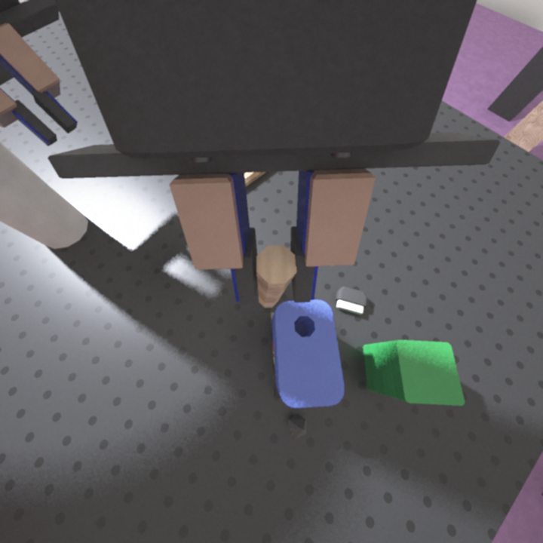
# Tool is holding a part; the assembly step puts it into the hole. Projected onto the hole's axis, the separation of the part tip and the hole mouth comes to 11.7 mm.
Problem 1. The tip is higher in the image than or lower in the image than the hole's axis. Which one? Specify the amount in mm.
20 mm higher
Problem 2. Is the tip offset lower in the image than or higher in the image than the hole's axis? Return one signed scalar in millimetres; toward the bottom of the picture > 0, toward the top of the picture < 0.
-20
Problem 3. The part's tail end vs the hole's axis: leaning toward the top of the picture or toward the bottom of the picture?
Down
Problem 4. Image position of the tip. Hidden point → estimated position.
(268, 298)
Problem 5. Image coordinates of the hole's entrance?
(304, 326)
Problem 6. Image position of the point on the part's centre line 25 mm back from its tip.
(269, 293)
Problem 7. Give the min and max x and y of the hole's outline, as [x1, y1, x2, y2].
[294, 315, 315, 337]
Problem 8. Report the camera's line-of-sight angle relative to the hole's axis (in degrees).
12
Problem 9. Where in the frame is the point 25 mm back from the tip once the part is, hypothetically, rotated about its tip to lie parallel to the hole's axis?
(268, 288)
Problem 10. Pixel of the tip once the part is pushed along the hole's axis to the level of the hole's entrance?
(268, 301)
